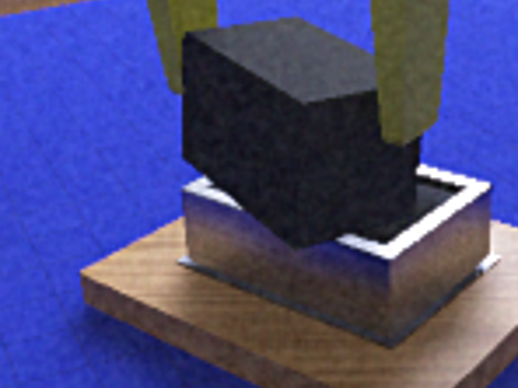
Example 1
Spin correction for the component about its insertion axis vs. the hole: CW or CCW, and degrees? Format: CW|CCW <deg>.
CCW 18
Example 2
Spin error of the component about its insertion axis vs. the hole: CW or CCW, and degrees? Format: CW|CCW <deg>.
CW 18
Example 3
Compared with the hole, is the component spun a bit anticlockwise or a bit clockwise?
clockwise
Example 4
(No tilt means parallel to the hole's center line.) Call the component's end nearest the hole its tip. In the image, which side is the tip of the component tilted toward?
Left
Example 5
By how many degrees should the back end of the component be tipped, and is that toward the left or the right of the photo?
5°, toward the left.
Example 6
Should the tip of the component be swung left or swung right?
It should be swung right.
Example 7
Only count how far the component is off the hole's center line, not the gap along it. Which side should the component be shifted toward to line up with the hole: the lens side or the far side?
the far side
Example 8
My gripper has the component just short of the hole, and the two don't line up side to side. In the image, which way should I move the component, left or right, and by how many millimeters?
Right, 10.2 mm
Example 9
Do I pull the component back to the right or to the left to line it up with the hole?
right
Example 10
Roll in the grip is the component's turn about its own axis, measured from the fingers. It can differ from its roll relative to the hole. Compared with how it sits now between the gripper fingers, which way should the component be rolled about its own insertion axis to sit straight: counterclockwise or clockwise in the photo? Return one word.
counterclockwise
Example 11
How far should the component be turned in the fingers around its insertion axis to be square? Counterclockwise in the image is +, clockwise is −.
18°
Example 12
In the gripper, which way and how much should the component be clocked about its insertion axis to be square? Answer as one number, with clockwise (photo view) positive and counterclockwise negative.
-18°
